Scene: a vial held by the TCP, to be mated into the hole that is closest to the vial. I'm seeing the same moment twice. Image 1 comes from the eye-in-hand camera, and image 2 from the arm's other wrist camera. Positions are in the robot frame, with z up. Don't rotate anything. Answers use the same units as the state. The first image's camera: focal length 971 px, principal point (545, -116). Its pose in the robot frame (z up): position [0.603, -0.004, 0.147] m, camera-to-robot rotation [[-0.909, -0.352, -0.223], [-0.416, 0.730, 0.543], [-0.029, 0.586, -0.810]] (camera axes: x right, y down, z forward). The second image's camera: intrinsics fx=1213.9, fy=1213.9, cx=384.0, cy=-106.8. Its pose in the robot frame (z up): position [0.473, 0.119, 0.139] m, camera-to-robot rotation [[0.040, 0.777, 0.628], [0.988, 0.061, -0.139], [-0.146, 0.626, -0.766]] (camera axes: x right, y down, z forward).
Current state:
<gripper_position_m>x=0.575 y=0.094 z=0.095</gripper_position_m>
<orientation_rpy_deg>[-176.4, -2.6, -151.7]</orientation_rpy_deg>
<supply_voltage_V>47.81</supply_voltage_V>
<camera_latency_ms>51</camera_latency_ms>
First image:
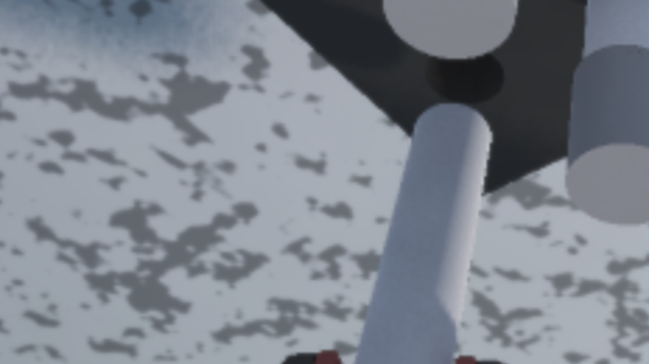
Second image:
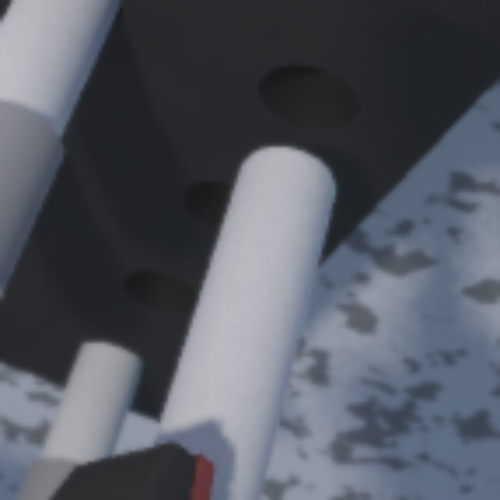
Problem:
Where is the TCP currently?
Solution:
x=0.575 y=0.094 z=0.095

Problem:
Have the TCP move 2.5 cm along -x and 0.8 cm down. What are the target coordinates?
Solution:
x=0.550 y=0.094 z=0.087

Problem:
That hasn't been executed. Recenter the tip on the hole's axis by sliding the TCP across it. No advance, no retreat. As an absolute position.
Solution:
x=0.575 y=0.094 z=0.095

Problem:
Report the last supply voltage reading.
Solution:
47.81 V
